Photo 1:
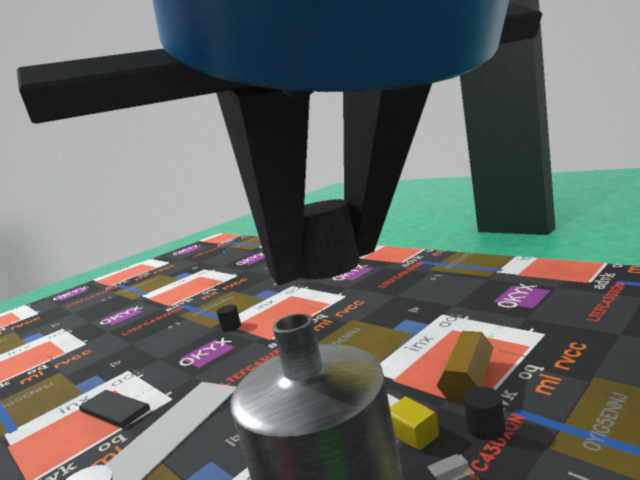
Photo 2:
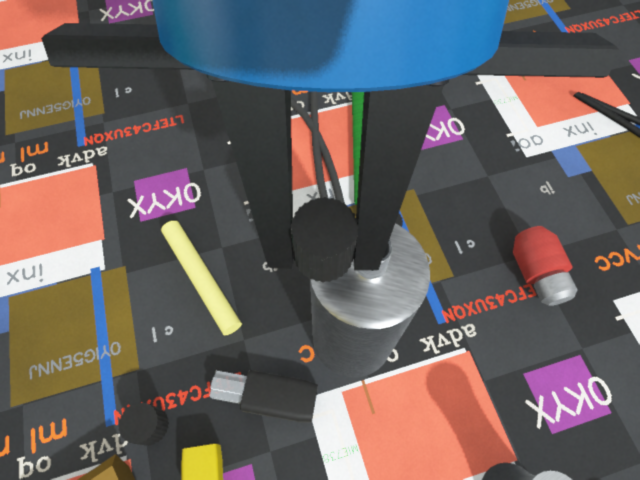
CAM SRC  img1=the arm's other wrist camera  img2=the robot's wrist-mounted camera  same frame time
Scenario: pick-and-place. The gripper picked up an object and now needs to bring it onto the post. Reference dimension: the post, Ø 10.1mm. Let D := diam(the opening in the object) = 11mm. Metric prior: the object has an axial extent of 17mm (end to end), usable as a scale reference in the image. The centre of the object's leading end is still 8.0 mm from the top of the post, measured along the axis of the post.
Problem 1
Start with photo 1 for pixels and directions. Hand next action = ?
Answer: Shift the object 12.1 mm to the left and 11.2 mm toward the viewer. Then slide it straight on.
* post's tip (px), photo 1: (292, 322)
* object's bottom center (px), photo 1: (328, 267)
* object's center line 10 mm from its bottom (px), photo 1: (321, 231)
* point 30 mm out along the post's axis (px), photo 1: (264, 204)
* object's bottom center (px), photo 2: (323, 254)
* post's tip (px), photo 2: (375, 247)
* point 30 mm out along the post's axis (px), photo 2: (389, 194)
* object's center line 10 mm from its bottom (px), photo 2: (324, 238)
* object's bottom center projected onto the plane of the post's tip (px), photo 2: (323, 265)
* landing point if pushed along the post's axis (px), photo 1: (334, 295)
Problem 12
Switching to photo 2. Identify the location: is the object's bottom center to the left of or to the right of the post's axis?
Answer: left
